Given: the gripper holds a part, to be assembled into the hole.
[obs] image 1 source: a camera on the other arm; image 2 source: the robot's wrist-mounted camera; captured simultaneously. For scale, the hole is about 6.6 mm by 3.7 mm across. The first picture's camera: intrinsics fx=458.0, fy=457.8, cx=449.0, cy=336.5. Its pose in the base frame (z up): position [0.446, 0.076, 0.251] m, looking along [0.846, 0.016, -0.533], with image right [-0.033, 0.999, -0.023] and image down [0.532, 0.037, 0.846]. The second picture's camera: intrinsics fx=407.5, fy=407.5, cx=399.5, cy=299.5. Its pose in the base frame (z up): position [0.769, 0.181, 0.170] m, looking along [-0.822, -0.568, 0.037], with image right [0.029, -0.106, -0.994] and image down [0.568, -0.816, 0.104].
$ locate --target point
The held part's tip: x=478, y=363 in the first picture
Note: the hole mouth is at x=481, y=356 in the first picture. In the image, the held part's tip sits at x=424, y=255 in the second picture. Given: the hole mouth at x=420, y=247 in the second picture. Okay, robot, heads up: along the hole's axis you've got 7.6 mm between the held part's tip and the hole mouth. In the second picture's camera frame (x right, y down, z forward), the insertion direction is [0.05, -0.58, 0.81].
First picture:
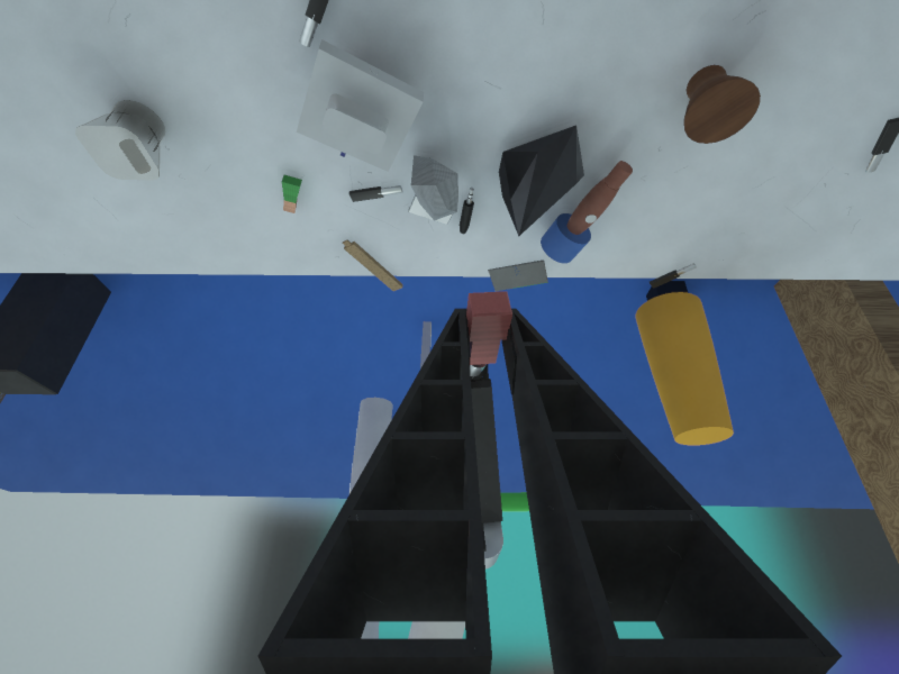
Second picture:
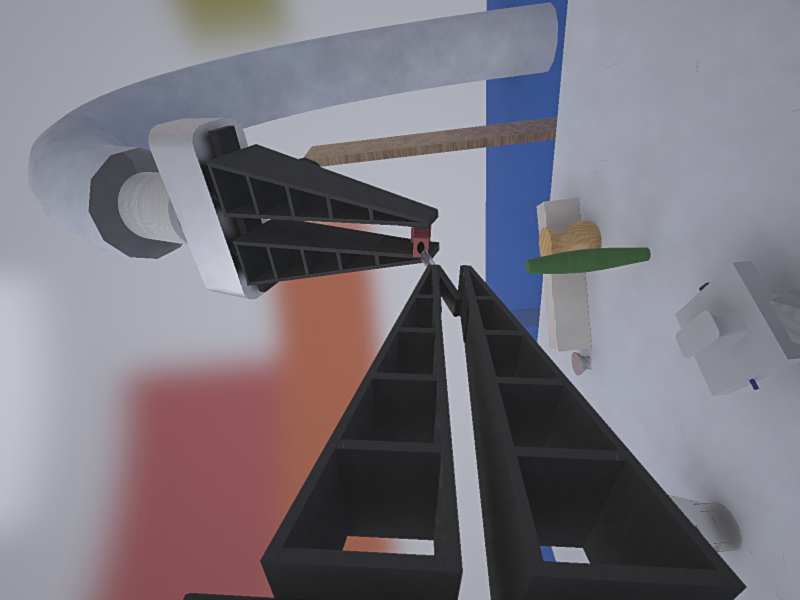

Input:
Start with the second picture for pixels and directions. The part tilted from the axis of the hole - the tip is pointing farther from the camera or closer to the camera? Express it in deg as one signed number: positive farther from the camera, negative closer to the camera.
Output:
-2.3
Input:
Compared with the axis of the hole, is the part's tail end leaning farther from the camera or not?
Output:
Yes
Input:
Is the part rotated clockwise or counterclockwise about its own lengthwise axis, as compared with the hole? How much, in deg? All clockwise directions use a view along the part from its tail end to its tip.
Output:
Counterclockwise, 1.0°
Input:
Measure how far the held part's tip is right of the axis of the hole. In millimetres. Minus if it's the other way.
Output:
2
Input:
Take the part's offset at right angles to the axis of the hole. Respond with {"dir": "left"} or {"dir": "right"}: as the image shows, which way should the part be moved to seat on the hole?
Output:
{"dir": "left"}
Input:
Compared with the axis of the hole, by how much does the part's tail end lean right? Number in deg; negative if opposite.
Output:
19.3
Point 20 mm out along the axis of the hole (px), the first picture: x=476, y=383
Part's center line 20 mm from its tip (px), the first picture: x=471, y=375
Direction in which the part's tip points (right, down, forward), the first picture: [0.10, -0.30, -0.95]
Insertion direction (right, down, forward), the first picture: [0.04, -0.60, -0.80]
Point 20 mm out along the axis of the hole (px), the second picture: x=420, y=269
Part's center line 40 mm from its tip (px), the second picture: x=458, y=307
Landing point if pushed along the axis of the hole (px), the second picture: x=424, y=247
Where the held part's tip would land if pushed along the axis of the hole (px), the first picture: x=480, y=352
